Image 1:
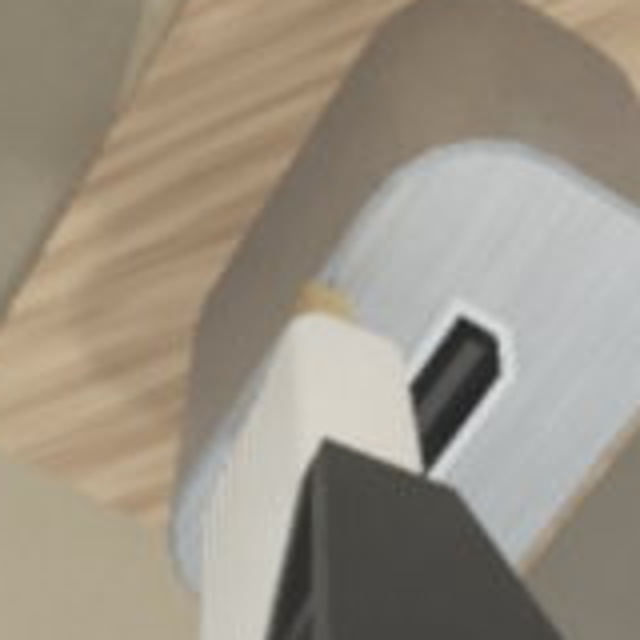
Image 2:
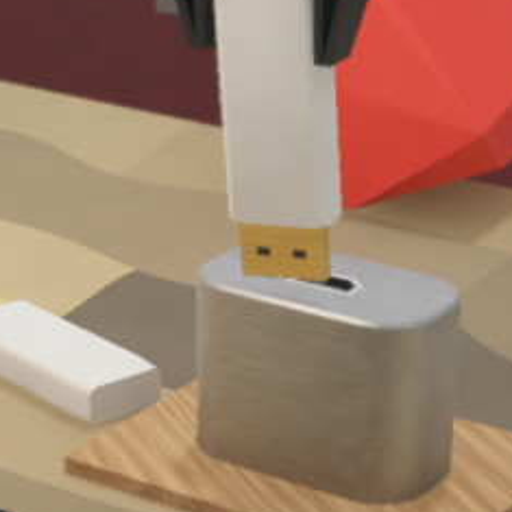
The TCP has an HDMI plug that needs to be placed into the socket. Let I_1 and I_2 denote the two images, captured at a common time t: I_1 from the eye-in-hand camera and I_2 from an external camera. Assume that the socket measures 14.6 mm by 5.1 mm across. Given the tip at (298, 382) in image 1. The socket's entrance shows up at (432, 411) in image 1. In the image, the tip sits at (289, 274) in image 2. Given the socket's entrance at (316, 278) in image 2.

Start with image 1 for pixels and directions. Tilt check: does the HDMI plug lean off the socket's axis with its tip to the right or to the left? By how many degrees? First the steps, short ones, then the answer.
Tip at (298, 382)
10 mm back along its center line: (302, 446)
If it were straight, that would be at (294, 458)
The difference has a component of 7.9 px to the right
At about 15.96 px/mm, that's 7.9 / 15.96 = 0.5 mm
Its back end leans asin(0.5 / 10) = 3° that way, so its tip points to the left
Answer: 3 degrees left
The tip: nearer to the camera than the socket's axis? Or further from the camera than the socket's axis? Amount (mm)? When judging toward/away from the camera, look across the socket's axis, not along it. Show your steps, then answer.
Image 1: tip at (298, 382), socket at (432, 411)
Image 2: tip at (289, 274), socket at (316, 278)
Let g be the gap along the axis, d the offset away from image 1's camera, and s the offset to the right in image 1
s ≈ -9.1 mm
In image 1 it looks -2.5 mm out along the axis: 0.48 g + 0.87 d + 0.06 s = -2.5
In image 2 it looks 0.5 mm out along the axis: 0.93 g + 0.01 d + 0.36 s = 0.5
Solving: g = 4.1 mm, d = -4.5 mm
Answer: 4.5 mm nearer
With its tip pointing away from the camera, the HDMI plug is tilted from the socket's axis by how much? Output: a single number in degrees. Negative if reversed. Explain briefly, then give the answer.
Tip at (298, 382)
10 mm back along its center line: (302, 446)
If it were straight, that would be at (294, 458)
The difference has a component of 11.1 px nearer to the camera
At about 13.96 px/mm, that's 11.1 / 13.96 = 0.8 mm
Its back end leans asin(0.8 / 10) = 5° that way, so its tip points further from the camera
Answer: 5
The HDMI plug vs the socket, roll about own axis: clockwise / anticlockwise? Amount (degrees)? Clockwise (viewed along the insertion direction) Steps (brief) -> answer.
Across its tip, its midline runs from (267, 370) to (329, 394)
Matched to the socket, that would run from (269, 366) to (327, 398)
So it's rolled about 8° anticlockwise
Answer: 8 degrees anticlockwise
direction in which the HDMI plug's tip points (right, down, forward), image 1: [-0.05, -0.54, 0.84]
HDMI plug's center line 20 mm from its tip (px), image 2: (281, 149)
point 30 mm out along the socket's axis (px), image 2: (321, 97)
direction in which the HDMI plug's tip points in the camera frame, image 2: [0.05, 0.93, 0.35]
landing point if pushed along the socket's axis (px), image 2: (288, 298)
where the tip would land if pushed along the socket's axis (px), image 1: (299, 354)
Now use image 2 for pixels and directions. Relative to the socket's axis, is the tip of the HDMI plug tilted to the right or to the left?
right
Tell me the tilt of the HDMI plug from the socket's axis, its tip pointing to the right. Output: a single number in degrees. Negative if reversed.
5
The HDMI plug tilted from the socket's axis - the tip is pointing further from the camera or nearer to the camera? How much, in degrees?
3 degrees nearer
